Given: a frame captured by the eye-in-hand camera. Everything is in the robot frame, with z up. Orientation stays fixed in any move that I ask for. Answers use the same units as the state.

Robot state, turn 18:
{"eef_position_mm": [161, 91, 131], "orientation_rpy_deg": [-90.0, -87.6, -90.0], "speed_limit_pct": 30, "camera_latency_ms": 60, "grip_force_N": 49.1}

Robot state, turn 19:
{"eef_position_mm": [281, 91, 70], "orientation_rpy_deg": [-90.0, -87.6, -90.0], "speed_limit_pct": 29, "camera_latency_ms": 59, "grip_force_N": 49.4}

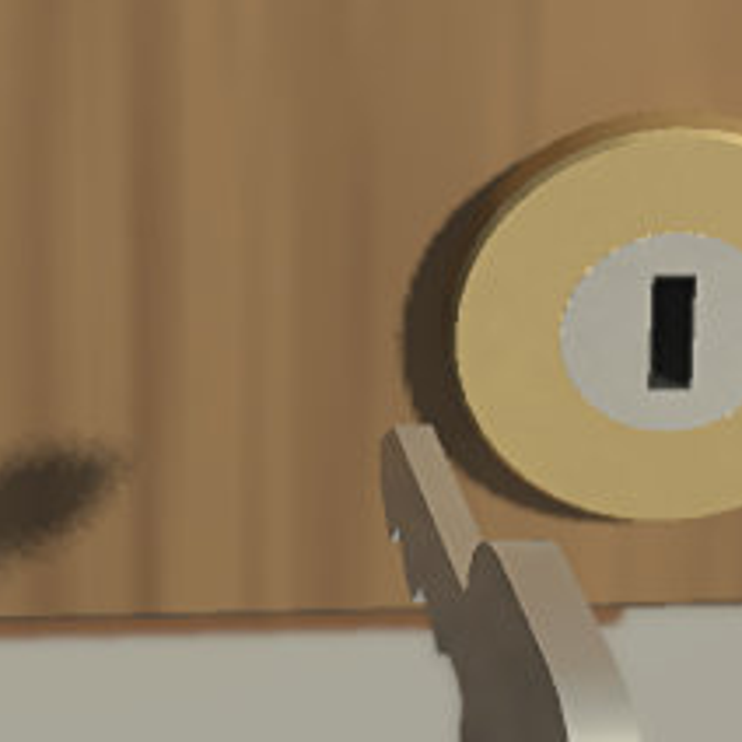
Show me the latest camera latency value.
59 ms

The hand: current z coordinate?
70 mm
